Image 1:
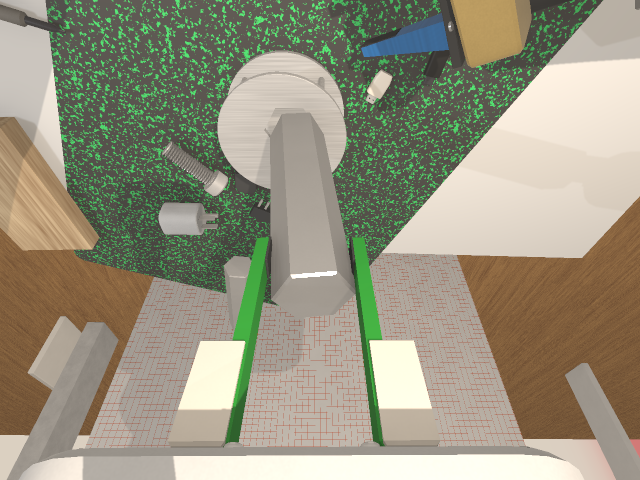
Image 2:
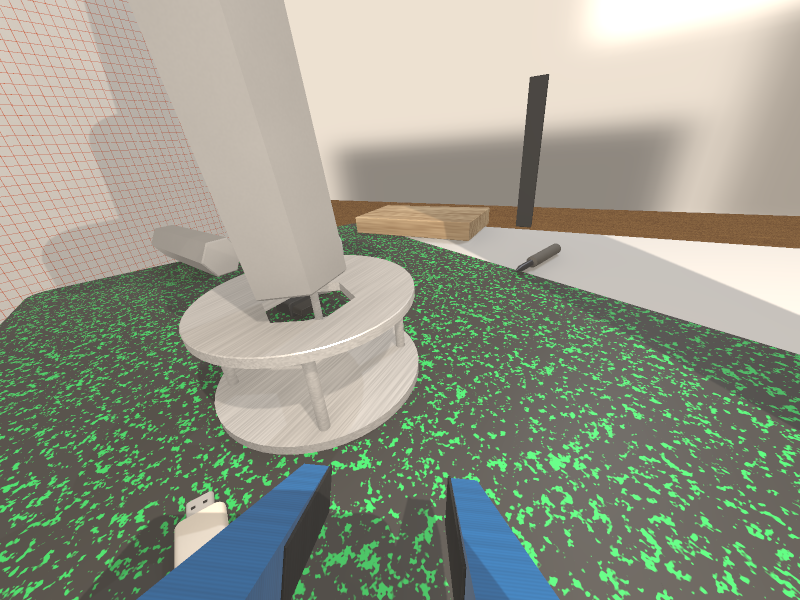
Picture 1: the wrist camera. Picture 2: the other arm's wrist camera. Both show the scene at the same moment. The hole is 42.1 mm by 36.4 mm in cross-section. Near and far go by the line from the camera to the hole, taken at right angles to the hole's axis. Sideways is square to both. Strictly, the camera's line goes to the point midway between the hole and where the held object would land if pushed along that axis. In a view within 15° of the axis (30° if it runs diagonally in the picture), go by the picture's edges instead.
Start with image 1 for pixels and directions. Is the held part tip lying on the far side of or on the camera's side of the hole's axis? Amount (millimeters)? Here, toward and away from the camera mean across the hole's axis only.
camera's side, 4.7 mm
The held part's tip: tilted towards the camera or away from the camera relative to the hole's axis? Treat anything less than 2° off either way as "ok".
ok
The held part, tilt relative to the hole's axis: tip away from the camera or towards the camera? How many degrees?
away, 0.8°
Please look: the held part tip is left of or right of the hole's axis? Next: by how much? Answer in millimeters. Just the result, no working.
right, 5.1 mm
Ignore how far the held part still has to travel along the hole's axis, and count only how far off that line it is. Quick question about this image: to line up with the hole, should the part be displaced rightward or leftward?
It should be displaced leftward.
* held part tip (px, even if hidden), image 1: x=297, y=134
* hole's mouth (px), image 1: x=290, y=130
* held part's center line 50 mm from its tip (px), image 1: x=301, y=173
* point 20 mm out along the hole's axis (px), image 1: x=289, y=143
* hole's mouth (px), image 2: x=308, y=300
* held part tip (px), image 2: x=298, y=277
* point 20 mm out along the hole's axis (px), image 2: x=298, y=257
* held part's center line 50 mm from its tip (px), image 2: x=252, y=139
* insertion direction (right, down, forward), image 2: [0.07, 0.89, 0.45]
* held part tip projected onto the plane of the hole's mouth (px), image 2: x=305, y=307
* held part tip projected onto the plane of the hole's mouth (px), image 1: x=297, y=125
